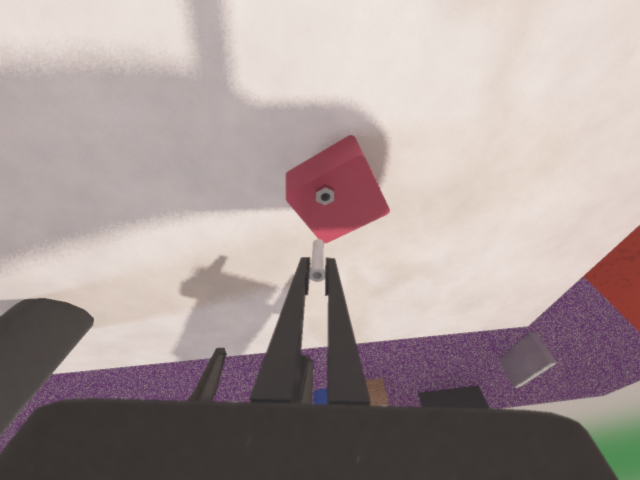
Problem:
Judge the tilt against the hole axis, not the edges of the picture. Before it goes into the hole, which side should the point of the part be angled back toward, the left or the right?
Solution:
It should be angled back toward the left.
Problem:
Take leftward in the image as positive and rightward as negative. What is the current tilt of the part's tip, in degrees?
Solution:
-5°
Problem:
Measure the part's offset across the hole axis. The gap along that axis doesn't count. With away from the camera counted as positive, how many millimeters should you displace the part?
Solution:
-3 mm
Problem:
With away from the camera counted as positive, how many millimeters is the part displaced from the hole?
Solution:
3 mm
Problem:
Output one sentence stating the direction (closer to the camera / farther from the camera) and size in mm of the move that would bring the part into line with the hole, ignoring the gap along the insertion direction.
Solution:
Move it 3 mm closer to the camera.
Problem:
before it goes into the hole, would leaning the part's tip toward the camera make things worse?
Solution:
no
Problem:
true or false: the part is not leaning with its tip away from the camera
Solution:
false
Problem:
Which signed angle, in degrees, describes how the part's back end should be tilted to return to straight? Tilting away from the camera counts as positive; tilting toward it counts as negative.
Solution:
+10°
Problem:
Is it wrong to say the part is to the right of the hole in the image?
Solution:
Yes
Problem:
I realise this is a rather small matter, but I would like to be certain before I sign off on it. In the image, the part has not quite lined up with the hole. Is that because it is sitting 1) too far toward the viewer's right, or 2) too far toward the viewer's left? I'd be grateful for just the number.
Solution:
2
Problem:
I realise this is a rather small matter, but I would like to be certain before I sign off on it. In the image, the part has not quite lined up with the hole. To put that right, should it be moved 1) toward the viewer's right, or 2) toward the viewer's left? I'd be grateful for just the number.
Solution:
1
